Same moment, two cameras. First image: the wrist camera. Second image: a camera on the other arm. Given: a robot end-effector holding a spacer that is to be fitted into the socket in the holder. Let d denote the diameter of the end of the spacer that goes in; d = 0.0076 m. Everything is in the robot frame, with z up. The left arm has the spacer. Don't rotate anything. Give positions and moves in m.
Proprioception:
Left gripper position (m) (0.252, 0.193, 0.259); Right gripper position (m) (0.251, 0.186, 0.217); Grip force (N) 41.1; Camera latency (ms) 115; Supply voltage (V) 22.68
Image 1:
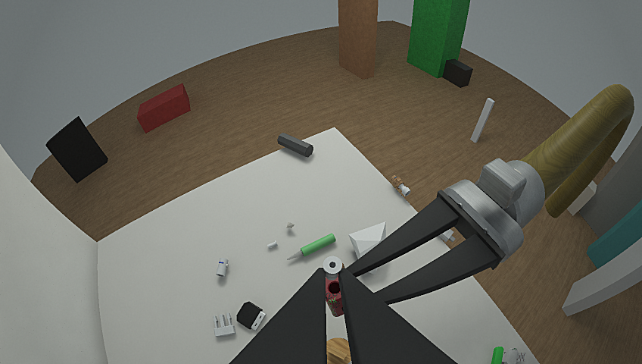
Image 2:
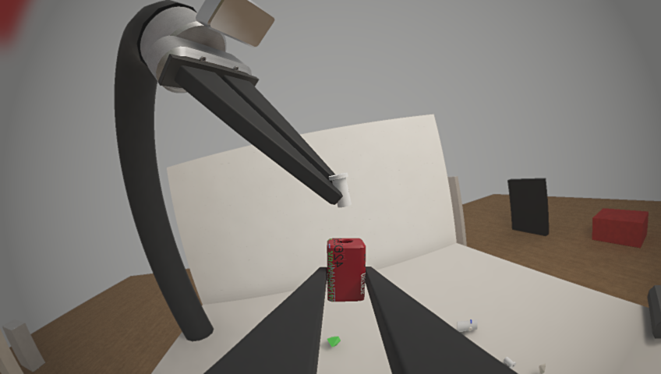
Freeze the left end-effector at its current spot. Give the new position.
(0.252, 0.193, 0.259)
